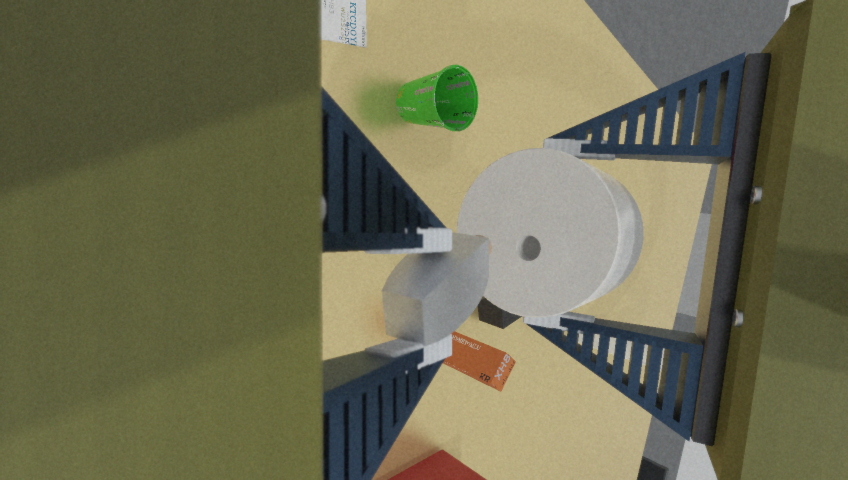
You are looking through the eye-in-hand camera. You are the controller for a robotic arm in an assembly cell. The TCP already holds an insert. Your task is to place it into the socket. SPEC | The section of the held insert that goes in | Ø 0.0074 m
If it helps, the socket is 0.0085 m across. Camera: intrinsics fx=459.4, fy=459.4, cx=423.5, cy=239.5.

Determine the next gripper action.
Swing the insert's rear end 21° up in the image, pivoting on its tip. Move the insert 1 mm down in the image and 7 mm closer to the camera. Then guide it straight in.

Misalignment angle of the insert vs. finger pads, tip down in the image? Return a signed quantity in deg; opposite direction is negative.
-21
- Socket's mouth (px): (528, 248)
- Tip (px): (480, 246)
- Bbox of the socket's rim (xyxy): [516, 235, 540, 261]
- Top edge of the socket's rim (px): (527, 235)
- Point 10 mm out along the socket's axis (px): (516, 248)
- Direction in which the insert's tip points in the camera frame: [0.50, -0.36, 0.79]
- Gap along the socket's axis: 20 mm
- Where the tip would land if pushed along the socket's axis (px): (507, 245)
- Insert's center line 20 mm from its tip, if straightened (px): (446, 247)
